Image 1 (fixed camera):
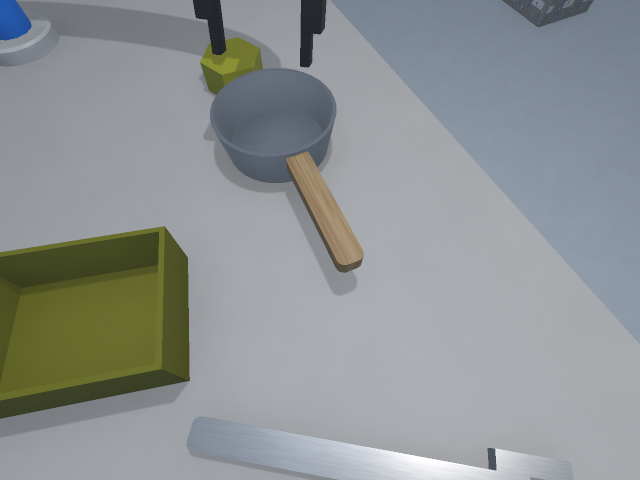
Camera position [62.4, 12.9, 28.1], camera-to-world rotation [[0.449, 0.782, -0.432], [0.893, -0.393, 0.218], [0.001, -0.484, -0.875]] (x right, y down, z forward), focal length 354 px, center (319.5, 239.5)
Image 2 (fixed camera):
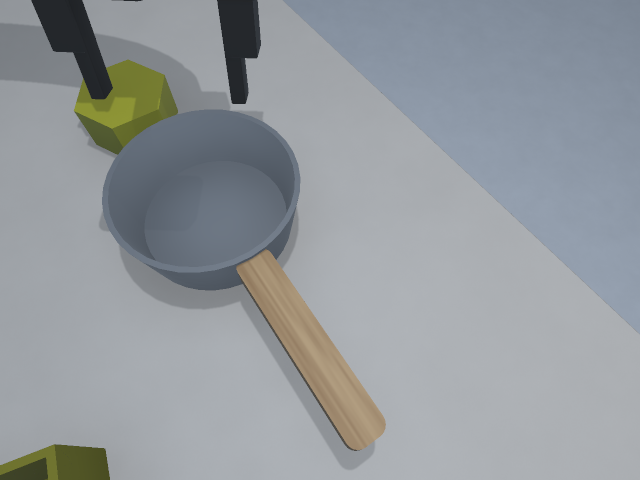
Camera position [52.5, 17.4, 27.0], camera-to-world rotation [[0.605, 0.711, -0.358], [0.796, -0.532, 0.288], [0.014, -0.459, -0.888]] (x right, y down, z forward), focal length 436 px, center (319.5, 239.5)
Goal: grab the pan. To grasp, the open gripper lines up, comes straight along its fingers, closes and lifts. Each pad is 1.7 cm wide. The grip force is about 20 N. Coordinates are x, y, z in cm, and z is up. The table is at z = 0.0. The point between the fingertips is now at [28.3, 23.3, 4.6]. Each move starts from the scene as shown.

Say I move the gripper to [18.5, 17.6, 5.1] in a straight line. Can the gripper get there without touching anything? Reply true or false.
true

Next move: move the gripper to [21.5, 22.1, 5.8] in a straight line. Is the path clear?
Yes
